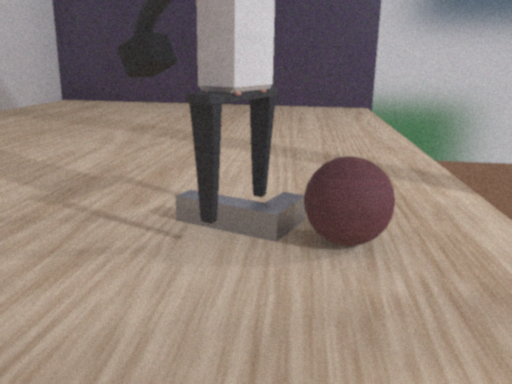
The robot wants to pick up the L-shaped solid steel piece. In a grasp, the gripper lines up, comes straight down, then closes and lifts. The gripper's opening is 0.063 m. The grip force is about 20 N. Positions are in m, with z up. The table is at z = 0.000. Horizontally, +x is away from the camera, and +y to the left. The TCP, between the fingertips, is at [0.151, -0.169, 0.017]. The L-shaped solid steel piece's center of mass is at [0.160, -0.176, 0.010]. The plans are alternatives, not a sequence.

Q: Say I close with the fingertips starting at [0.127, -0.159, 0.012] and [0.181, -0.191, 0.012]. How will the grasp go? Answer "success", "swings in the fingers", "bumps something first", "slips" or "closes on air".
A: success

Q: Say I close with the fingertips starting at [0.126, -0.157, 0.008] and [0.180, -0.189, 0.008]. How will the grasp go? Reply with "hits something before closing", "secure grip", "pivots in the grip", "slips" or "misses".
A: secure grip

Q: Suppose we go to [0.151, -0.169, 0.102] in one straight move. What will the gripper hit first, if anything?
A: Nothing

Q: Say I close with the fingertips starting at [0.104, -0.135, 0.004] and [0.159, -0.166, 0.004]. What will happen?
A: A finger hits the L-shaped solid steel piece on the way in.

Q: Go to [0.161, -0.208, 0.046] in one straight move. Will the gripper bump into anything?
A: No.

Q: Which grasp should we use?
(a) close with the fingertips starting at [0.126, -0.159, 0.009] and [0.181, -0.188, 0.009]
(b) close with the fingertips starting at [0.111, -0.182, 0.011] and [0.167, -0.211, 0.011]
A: (a)

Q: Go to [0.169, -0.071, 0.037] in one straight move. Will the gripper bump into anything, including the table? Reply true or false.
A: false

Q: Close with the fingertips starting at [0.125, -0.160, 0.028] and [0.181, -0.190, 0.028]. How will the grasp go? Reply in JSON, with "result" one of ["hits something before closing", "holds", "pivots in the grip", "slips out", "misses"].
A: {"result": "misses"}

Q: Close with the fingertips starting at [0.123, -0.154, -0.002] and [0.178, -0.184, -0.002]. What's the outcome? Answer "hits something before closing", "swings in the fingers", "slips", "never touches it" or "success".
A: hits something before closing

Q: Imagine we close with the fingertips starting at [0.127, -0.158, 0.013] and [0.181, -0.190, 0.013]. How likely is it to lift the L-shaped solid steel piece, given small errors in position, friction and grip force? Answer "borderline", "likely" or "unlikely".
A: likely
